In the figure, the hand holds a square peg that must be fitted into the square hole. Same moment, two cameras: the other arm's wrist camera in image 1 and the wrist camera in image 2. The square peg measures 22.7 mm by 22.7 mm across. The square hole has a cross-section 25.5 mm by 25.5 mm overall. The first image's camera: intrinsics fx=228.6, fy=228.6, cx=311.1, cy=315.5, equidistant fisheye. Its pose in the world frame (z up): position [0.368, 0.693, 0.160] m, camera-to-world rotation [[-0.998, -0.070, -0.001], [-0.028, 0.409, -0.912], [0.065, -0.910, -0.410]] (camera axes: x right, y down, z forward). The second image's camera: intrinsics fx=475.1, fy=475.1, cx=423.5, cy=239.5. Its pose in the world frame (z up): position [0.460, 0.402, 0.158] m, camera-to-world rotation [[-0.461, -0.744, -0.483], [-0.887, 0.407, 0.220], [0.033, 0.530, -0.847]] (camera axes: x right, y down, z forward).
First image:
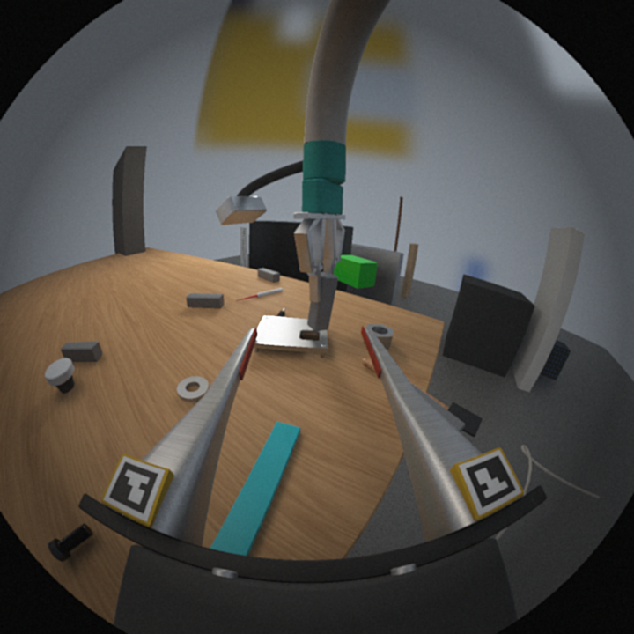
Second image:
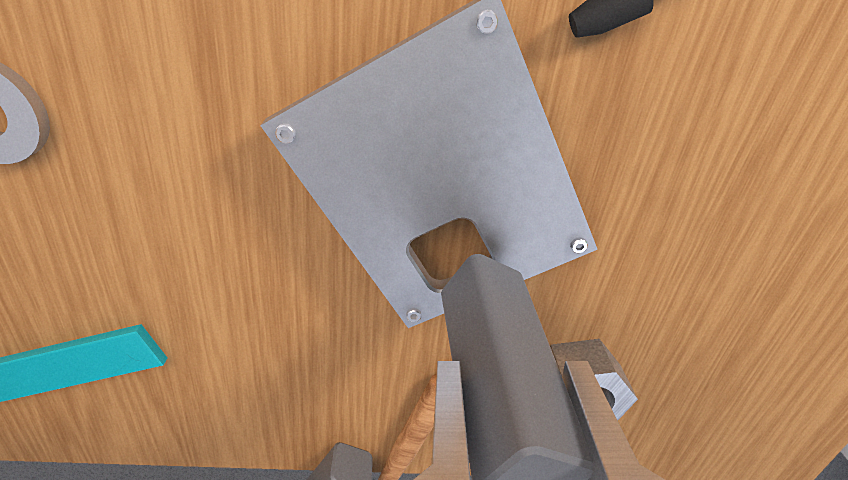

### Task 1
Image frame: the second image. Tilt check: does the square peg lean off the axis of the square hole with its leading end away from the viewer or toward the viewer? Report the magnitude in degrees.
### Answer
toward, 4.1 deg
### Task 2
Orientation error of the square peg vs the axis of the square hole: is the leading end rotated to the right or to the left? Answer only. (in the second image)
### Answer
left
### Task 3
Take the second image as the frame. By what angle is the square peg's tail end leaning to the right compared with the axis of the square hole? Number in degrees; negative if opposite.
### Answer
2.2
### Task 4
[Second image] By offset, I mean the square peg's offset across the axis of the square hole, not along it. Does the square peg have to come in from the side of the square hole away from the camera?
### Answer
Yes
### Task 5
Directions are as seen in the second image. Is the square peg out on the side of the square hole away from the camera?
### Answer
Yes
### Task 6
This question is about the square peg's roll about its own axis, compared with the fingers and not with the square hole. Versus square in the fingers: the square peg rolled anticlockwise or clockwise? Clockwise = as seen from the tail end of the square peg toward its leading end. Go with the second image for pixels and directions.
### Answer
clockwise
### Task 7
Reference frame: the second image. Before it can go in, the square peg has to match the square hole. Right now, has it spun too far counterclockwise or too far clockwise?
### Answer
counterclockwise
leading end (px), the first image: [317, 327]
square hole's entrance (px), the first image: [310, 335]
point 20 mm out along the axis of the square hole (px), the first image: [310, 321]
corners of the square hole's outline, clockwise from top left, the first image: [300, 329], [319, 331], [319, 340], [299, 339]
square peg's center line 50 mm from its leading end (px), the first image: [323, 290]
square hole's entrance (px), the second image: [451, 257]
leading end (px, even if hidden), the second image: [480, 283]
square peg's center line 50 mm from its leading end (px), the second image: [514, 406]
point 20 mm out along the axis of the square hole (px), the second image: [456, 291]
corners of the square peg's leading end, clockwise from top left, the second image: [473, 252], [521, 274], [487, 311], [441, 292]
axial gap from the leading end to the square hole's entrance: 9.1 mm
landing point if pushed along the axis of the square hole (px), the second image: [477, 268]
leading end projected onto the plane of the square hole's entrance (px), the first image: [317, 333]
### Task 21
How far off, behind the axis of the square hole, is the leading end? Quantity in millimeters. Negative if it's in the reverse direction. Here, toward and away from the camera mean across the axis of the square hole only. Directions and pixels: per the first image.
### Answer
6.4
